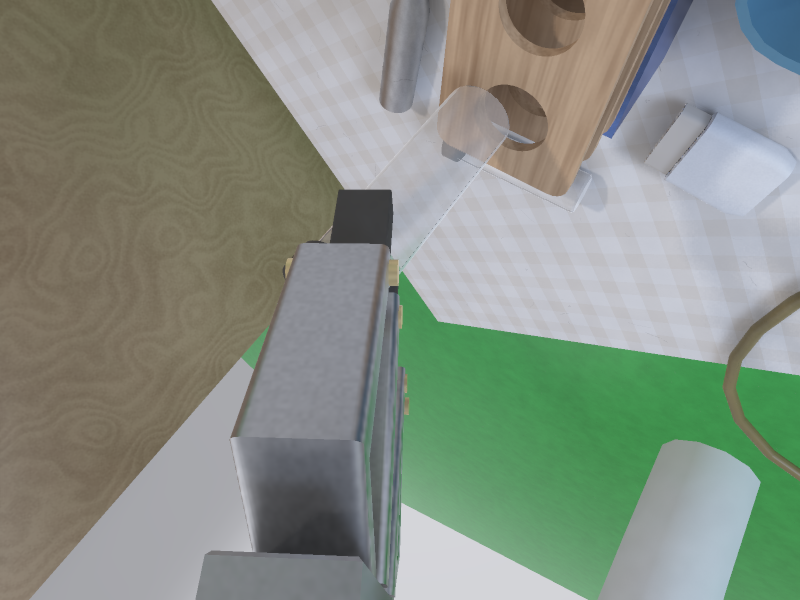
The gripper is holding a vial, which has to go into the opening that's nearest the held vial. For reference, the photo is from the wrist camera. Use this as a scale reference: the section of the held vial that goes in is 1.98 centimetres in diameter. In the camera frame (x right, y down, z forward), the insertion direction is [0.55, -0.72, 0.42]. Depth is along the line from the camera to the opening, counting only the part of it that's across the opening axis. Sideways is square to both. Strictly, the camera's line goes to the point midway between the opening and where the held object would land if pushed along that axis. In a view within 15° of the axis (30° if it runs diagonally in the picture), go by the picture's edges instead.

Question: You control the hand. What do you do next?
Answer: Shift the vial 8.0 mm right. Then guide it straight in.
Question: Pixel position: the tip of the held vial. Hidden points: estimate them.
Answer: x=479, y=115
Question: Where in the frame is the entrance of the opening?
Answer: x=512, y=119
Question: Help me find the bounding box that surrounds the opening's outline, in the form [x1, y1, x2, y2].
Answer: [478, 84, 547, 151]
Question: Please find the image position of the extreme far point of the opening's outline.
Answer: x=494, y=139
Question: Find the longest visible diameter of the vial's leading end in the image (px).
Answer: 63 px
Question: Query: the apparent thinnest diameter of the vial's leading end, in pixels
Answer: 46 px
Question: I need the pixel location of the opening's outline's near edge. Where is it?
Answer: x=532, y=96
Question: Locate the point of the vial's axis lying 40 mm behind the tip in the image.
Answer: x=401, y=208
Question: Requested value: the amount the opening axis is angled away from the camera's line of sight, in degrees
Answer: 45 degrees
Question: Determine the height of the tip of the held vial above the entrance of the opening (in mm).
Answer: 7.6 mm
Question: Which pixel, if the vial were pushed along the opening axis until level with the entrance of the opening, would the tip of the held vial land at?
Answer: x=492, y=99
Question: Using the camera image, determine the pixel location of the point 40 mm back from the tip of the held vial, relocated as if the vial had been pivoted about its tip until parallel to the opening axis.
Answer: x=401, y=208
